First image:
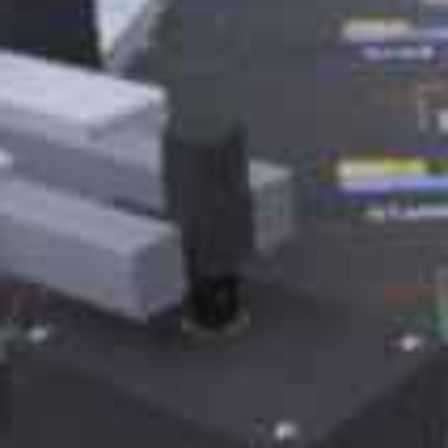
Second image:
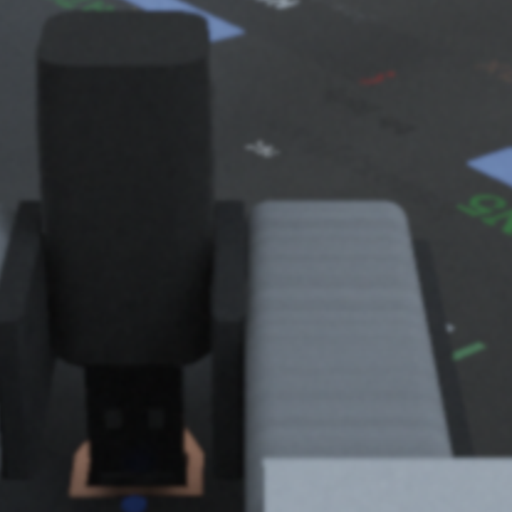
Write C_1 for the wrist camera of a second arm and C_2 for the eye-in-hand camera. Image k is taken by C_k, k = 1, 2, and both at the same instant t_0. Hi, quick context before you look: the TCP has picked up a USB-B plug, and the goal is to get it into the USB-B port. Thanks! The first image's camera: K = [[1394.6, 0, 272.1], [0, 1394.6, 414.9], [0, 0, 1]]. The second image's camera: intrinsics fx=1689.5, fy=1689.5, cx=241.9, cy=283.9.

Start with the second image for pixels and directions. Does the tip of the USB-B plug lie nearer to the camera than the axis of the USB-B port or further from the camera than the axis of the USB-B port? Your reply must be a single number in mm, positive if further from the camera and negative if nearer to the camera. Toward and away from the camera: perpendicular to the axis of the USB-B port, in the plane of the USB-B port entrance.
0.0

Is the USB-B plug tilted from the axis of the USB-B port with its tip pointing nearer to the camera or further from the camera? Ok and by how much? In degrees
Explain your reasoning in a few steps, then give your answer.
If it were straight, the USB-B plug would be seen about 56° from end-on
It's seen about 56° from end-on
Its tail end leans 56 - 56 = 0°
Answer: 0 degrees
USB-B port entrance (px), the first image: [217, 321]
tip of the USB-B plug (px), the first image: [216, 316]
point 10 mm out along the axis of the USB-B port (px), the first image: [213, 274]
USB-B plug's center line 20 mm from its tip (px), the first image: [209, 220]
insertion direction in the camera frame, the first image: [0.05, 0.85, 0.52]
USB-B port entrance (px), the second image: [138, 460]
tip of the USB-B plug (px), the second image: [138, 450]
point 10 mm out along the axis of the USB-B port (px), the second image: [134, 362]
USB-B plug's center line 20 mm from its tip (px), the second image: [131, 245]
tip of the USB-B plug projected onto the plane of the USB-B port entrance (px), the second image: [139, 460]
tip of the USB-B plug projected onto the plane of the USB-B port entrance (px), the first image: [217, 321]
